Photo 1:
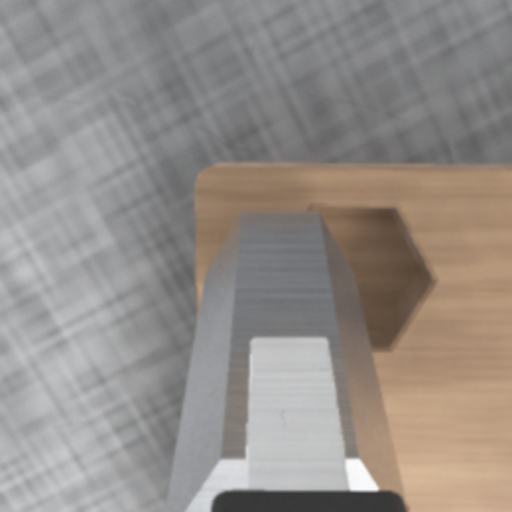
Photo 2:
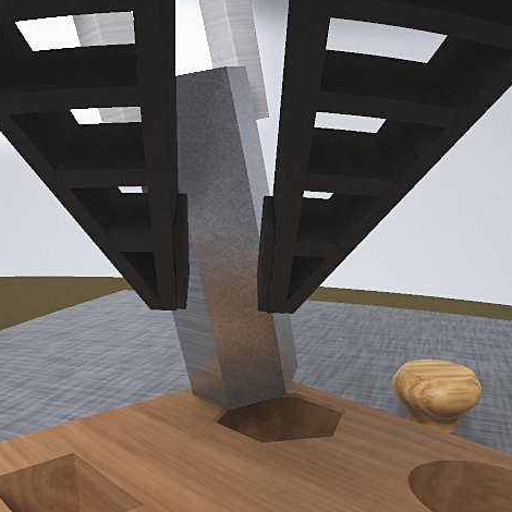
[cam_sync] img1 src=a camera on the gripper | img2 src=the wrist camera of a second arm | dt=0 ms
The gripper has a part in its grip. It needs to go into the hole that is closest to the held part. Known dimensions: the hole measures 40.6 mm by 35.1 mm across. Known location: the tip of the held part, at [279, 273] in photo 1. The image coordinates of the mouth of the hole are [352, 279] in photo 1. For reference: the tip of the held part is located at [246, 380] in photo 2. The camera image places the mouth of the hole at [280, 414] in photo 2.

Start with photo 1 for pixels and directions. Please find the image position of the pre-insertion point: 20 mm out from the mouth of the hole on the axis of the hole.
[360, 293]

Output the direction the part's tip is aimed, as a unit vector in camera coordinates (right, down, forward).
[0.00, -0.49, 0.87]

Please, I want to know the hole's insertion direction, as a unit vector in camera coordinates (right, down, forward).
[0.01, -0.25, 0.97]

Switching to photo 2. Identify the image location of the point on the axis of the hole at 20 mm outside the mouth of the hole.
[282, 351]

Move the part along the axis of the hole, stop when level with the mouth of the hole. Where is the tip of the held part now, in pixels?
[246, 398]

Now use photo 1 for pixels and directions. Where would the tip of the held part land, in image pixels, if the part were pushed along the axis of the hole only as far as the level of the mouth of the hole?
[279, 269]

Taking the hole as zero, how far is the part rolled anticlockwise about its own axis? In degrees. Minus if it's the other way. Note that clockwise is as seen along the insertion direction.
0.3

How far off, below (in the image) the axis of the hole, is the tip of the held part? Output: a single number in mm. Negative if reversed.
-2

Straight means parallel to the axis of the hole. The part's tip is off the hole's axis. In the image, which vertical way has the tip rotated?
Up

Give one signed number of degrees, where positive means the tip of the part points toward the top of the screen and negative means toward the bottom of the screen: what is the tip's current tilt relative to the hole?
14.6

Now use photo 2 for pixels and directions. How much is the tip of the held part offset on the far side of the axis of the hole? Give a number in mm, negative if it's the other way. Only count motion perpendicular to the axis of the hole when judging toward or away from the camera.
14

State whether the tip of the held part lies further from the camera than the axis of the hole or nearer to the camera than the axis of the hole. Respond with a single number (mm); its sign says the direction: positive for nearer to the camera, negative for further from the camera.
-14

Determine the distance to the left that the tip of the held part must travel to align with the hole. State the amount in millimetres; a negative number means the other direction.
-11

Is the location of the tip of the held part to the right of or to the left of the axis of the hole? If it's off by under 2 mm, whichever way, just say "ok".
left

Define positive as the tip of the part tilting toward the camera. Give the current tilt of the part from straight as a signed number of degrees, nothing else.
-10.7
